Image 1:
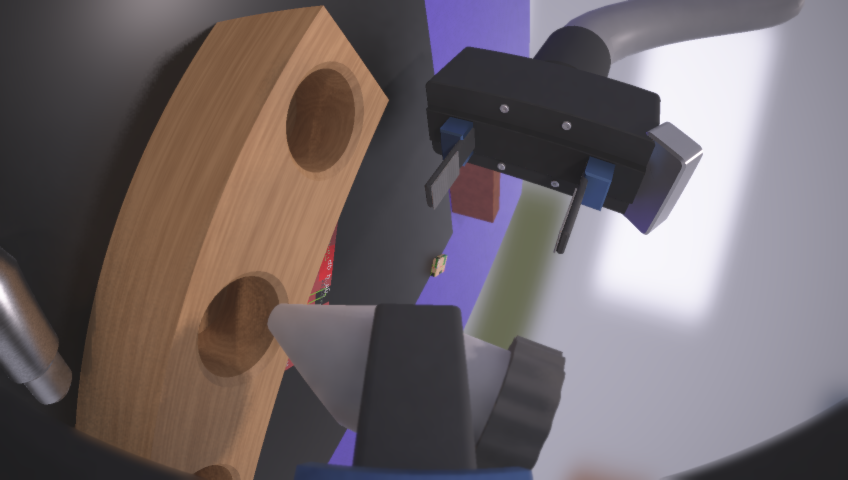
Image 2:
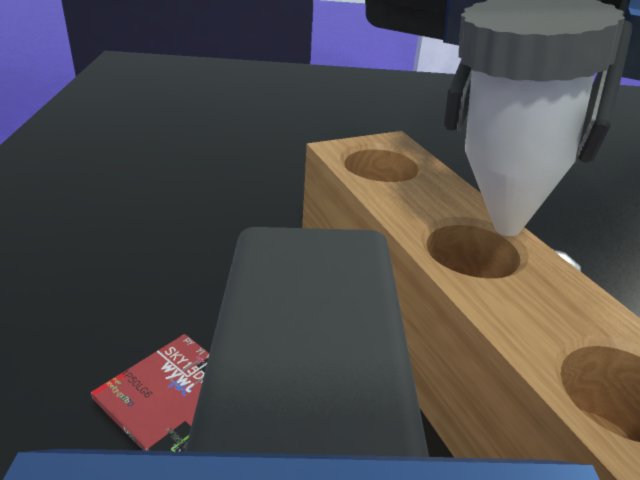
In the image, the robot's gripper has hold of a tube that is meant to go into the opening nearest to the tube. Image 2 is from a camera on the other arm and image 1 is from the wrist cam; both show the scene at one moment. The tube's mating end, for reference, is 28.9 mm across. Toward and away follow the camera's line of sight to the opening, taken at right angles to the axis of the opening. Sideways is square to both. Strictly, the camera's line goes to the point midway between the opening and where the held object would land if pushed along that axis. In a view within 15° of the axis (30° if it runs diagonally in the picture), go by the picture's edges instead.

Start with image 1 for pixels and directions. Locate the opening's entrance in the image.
[246, 331]
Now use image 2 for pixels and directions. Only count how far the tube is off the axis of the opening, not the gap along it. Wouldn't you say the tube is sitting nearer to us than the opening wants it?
Yes
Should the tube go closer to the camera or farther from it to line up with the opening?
Farther
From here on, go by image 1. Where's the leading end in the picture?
[277, 317]
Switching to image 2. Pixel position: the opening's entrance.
[474, 245]
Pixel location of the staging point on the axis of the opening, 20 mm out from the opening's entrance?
[488, 190]
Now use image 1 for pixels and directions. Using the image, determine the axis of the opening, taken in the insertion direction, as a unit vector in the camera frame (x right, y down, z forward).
[-0.90, -0.26, 0.36]
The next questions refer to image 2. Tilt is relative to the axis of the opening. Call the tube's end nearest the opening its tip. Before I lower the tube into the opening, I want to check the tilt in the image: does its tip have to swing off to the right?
No
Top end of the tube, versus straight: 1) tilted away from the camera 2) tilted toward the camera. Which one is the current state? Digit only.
2
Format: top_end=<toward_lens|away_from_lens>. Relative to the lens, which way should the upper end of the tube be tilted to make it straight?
top_end=away_from_lens
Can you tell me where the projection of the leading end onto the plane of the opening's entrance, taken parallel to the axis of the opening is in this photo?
[498, 258]
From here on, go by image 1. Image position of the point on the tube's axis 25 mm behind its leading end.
[367, 364]
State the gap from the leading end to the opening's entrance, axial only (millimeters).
10.9
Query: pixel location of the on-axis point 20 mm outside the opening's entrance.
[302, 364]
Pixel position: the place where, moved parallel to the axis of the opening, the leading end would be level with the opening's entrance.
[248, 300]
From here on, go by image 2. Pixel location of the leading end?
[507, 229]
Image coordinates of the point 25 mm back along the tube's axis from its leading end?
[518, 153]
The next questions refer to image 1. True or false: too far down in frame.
False
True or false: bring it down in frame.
True
